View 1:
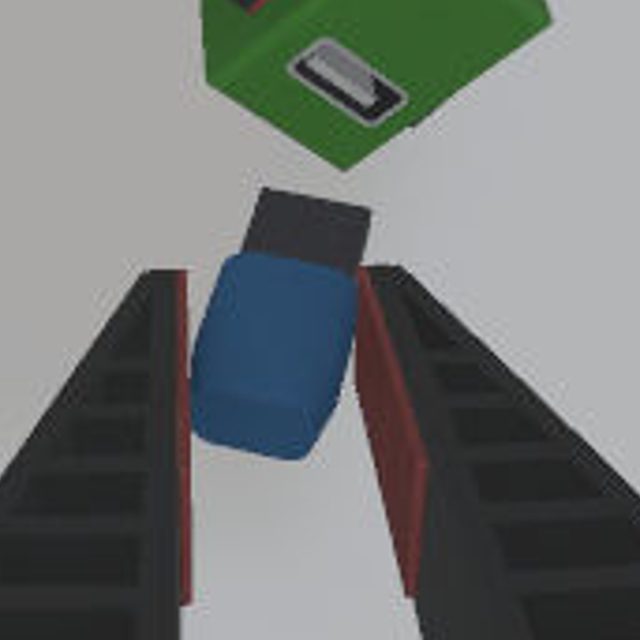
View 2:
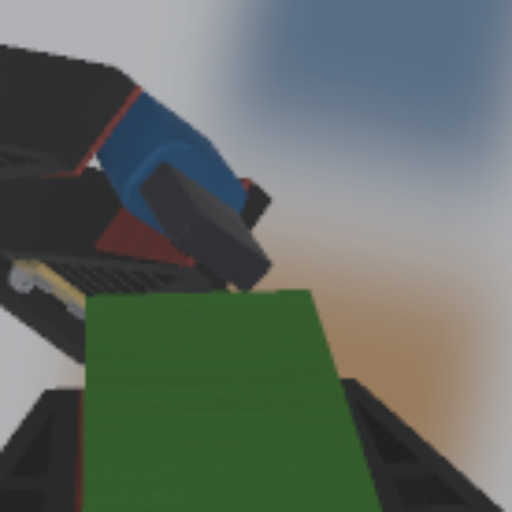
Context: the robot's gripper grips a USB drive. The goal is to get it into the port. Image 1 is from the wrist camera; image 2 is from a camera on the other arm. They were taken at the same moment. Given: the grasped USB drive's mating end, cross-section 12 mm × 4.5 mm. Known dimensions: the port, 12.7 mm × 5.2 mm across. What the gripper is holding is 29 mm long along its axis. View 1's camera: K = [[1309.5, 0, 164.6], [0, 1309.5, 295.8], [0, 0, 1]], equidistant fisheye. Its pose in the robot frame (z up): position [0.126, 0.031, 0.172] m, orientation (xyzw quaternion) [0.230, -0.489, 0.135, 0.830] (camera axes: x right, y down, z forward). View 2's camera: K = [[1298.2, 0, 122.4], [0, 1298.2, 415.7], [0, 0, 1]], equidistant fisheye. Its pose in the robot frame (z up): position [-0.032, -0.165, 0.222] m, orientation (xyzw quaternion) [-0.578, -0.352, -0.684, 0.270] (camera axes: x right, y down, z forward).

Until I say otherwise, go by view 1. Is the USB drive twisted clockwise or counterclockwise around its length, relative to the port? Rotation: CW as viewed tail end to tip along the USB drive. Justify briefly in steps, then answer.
Across its tip, its midline runs from (261, 199) to (370, 221)
Matched to the port, that would run from (277, 175) to (352, 245)
So it's rolled about 43° counterclockwise
Answer: Counterclockwise
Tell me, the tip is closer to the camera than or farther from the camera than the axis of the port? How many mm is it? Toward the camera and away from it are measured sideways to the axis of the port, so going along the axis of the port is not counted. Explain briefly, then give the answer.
View 1: tip at (315, 210), port at (348, 83)
View 2: tip at (224, 256), port at (197, 382)
Let g be the gap along the axis, d the offset away from view 1's camera, and s the offset to the right in view 1
s ≈ -5.5 mm
In view 1 it looks 12.8 mm out along the axis: 0.69 g + 0.72 d + 0.02 s = 12.8
In view 2 it looks 4.5 mm across the axis (right is positive): 0.86 d + 0.51 s = 4.5
Solving: g = 9.8 mm, d = 8.5 mm
Answer: 8.5 mm farther
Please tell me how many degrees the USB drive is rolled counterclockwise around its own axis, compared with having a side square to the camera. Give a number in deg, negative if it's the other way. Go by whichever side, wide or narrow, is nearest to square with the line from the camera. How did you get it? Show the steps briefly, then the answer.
Across its tip, its midline runs from (261, 199) to (370, 221)
Square to the camera, that would run from (262, 194) to (369, 227)
So it's rolled about 8° counterclockwise
Answer: 8
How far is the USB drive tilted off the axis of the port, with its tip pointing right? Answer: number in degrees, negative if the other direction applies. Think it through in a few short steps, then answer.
Tip at (315, 210)
20 mm back along its center line: (272, 352)
If it were straight, that would be at (335, 365)
The difference has a component of 59.5 px left
At about 10.3 px/mm, that's 59.5 / 10.3 = 5.8 mm
Its tail end leans asin(5.8 / 20) = 17° that way, so its tip points right
Answer: 17
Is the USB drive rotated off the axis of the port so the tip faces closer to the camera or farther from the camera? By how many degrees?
7° farther
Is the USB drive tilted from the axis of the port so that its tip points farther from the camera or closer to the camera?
Farther
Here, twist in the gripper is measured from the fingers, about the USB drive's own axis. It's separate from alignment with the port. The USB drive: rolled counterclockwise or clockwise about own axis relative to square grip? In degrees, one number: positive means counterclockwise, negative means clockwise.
-1
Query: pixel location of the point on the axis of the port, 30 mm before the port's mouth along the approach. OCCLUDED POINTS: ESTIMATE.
(386, 307)
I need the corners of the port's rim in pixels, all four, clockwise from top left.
(290, 67), (325, 40), (405, 98), (370, 123)
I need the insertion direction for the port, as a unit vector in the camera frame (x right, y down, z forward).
[-0.02, -0.79, 0.61]
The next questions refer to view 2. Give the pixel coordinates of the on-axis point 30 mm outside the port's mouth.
(181, 260)
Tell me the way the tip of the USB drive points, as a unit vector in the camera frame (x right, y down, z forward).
[0.29, 0.62, -0.73]
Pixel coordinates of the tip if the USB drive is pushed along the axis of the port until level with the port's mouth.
(232, 296)
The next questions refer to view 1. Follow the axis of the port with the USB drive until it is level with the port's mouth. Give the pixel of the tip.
(307, 145)
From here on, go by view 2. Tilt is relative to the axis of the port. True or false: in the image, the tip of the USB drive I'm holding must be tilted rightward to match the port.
False
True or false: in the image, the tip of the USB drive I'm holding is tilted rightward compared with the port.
True
